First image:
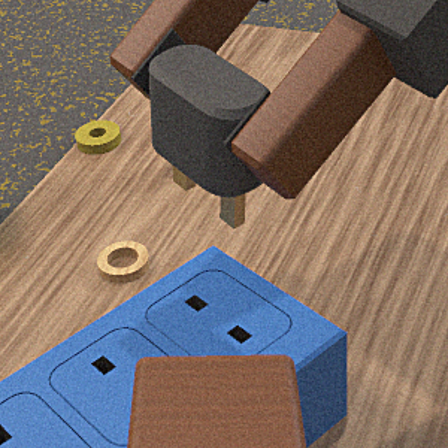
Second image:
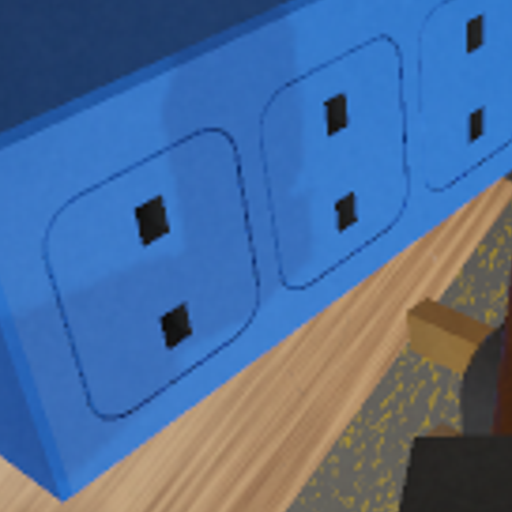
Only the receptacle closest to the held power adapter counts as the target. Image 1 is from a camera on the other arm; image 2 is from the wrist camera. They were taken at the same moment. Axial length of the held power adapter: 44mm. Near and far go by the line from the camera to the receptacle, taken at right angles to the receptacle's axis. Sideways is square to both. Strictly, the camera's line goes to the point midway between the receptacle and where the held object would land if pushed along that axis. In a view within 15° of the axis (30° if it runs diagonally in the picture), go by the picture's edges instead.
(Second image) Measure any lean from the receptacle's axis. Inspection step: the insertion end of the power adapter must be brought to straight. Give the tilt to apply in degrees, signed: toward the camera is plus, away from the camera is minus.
7°

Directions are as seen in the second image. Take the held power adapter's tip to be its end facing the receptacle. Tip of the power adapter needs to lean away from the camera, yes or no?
No

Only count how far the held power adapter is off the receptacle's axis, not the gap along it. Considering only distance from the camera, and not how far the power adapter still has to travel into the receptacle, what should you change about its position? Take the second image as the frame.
Move it farther from the camera

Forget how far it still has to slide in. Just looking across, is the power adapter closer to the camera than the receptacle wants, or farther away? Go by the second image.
closer

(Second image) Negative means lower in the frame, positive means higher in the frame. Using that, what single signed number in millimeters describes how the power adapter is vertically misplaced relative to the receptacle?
+4.6 mm

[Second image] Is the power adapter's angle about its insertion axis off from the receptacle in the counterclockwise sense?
No.

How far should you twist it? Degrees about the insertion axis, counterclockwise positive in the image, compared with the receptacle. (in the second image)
+2

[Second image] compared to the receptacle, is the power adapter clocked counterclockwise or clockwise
clockwise
